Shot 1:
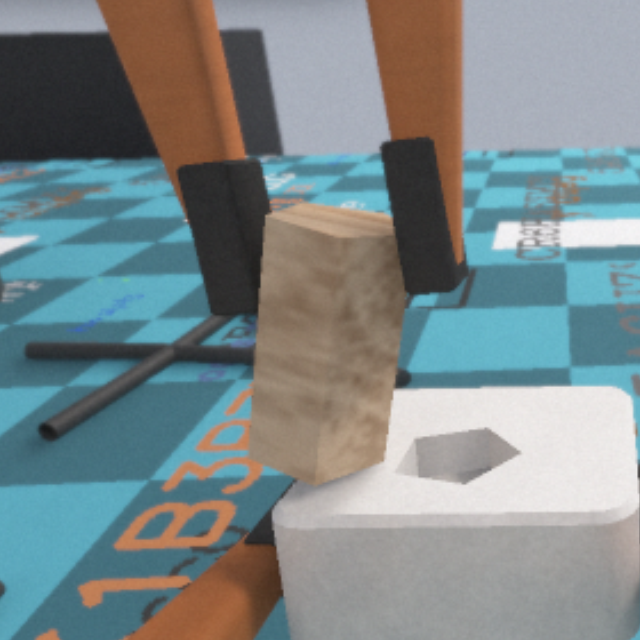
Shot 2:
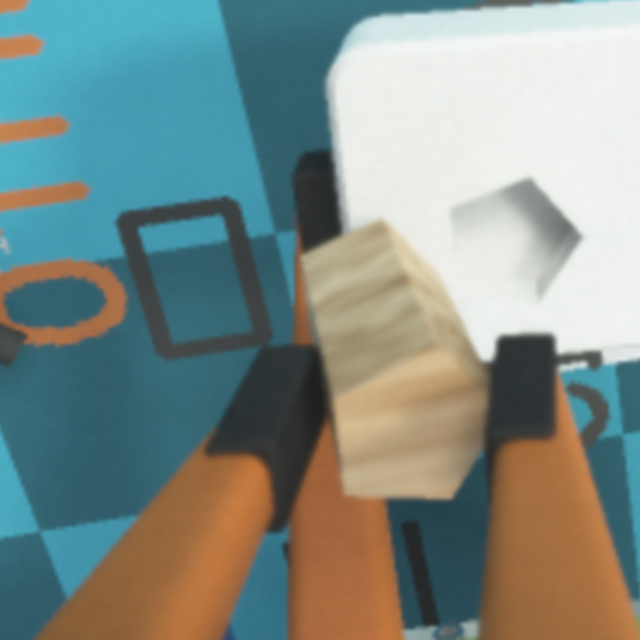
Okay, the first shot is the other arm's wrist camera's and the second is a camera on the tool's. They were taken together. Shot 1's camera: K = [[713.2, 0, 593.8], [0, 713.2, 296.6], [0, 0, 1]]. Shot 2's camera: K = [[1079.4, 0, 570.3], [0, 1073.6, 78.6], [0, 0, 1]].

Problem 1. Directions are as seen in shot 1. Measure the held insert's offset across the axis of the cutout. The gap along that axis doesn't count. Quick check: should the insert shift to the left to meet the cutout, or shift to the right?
It should shift to the right.

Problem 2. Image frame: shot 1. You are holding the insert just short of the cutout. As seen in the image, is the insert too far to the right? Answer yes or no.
No

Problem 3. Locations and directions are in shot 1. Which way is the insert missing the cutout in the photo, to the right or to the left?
It's missing it to the left.

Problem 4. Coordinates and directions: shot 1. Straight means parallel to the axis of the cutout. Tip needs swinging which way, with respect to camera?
Toward the camera.

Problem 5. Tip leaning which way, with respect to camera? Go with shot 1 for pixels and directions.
Away from the camera.

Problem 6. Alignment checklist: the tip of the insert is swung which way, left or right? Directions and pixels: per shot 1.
left
